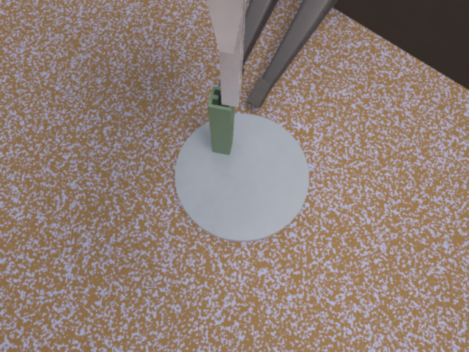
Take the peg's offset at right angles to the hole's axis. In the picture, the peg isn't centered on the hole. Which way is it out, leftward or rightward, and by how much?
Rightward, 4.5 mm
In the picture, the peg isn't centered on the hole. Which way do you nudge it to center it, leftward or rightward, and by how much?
Leftward, 4.5 mm
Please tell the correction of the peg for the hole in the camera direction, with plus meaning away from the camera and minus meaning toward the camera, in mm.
+1.5 mm
